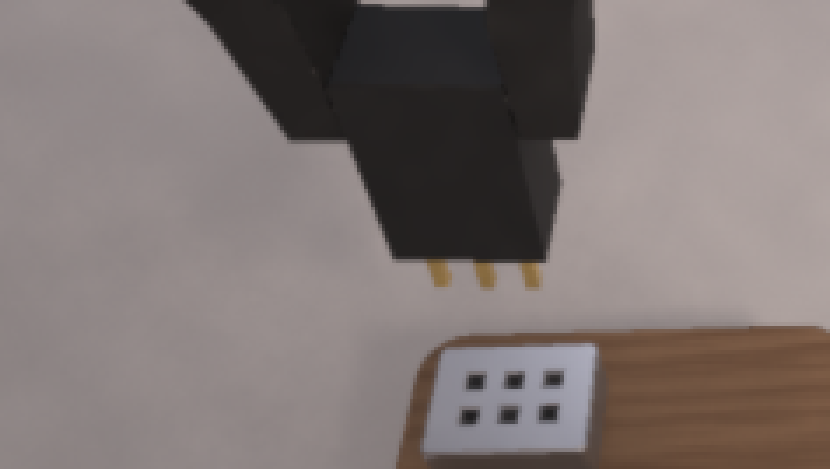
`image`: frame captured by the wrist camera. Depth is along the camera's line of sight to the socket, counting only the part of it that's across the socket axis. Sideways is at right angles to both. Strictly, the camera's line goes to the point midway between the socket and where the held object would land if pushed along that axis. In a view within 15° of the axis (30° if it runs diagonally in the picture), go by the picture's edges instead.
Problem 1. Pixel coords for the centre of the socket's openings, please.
(511,396)
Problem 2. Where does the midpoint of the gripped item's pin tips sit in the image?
(493,264)
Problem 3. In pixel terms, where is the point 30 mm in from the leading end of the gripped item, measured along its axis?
(438,81)
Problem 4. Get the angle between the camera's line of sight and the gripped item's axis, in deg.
38°
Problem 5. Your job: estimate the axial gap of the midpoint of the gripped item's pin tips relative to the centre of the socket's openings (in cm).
2.75 cm
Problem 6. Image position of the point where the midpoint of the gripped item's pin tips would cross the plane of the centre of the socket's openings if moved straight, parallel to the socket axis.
(538,389)
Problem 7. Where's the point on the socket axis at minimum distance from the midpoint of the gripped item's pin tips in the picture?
(461,271)
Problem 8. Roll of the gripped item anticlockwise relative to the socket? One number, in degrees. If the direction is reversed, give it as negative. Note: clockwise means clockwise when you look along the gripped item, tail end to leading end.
-2
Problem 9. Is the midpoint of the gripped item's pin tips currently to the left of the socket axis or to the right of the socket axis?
Right
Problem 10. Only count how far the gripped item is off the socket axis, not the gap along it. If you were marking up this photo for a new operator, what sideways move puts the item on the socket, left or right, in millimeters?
Left, 3.5 mm
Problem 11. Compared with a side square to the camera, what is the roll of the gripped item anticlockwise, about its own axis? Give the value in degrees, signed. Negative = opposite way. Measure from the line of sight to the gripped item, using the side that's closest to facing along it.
-23
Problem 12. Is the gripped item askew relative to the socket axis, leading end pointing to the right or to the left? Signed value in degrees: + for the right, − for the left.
-2
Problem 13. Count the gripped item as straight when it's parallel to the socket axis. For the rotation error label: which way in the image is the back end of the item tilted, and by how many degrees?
Right, 2°
